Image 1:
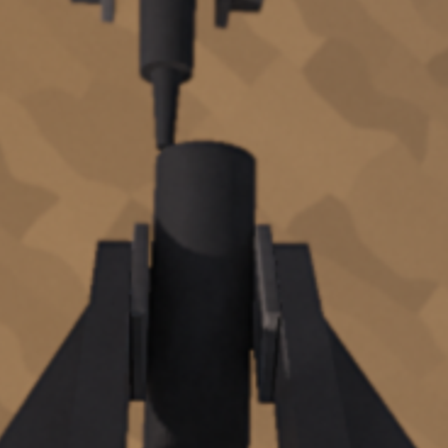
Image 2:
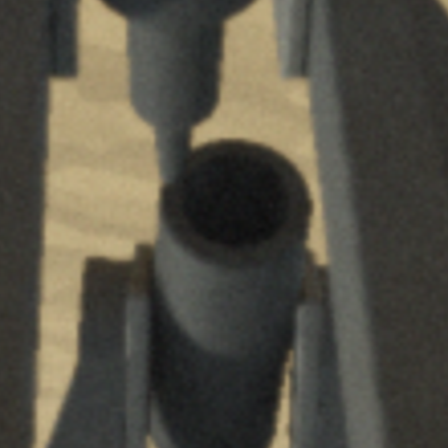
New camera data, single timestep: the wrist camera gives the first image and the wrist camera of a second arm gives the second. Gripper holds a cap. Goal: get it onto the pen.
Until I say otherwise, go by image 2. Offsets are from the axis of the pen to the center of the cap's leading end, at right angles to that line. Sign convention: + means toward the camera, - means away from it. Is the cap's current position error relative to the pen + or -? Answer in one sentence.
The error is +.
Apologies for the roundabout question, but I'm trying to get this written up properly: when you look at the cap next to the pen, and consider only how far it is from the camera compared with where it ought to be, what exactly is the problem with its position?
It's too close to the camera
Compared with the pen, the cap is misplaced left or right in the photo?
Right
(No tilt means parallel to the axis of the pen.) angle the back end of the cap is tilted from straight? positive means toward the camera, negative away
-2°
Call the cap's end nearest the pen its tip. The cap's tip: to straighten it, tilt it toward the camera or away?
Away, by 2°.
